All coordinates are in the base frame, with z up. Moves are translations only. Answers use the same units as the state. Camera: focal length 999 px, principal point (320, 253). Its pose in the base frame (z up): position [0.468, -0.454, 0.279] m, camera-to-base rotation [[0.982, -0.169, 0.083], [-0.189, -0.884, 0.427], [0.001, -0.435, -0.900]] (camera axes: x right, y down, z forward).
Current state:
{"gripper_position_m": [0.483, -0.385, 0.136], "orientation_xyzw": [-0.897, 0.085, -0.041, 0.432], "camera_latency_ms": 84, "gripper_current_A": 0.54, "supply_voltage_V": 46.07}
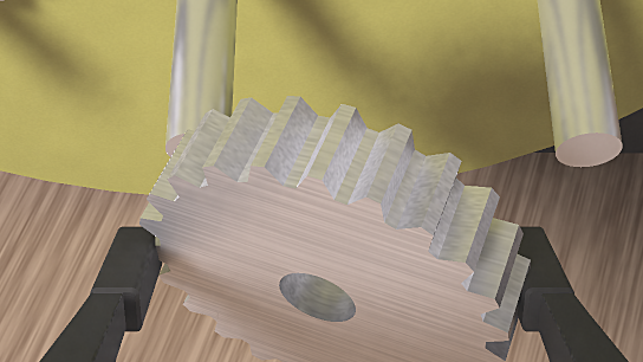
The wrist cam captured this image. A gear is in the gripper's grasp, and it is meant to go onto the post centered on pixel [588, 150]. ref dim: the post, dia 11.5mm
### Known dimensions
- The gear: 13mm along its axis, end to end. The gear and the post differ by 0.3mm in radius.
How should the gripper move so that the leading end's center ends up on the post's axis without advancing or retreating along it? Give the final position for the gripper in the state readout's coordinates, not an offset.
[0.526, -0.393, 0.123]
